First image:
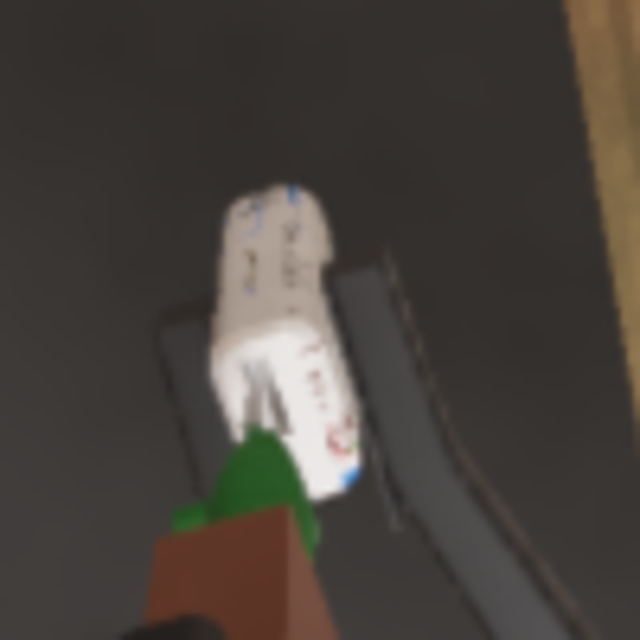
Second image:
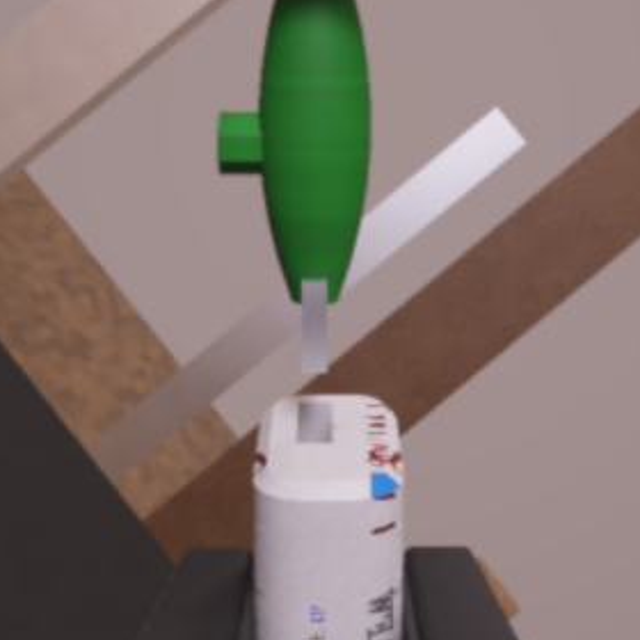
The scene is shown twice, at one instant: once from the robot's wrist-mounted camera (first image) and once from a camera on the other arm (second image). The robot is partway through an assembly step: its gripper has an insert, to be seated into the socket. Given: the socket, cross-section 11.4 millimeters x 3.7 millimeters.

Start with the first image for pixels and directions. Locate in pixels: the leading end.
(266, 424)
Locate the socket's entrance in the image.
(267, 399)
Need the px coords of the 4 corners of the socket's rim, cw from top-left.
(238, 363), (267, 355), (294, 433), (267, 441)
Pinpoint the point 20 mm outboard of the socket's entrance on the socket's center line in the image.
(263, 475)
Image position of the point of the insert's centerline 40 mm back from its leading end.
(258, 600)
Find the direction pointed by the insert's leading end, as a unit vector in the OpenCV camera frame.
[0.02, -0.56, 0.83]
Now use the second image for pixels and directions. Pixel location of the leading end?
(314, 357)
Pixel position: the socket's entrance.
(314, 422)
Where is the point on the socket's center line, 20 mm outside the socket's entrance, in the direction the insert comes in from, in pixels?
(314, 236)
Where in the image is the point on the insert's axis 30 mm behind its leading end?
(315, 71)
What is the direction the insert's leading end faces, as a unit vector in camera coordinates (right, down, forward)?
[-0.01, 0.99, 0.15]
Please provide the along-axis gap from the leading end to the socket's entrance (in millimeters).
7.1 mm
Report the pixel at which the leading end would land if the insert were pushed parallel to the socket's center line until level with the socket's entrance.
(314, 422)
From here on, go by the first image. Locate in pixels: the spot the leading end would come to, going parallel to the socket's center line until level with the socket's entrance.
(267, 399)
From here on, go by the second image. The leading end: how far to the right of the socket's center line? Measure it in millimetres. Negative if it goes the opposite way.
0.0
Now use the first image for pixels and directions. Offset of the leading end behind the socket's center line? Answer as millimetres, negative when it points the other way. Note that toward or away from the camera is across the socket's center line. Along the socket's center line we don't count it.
0.0
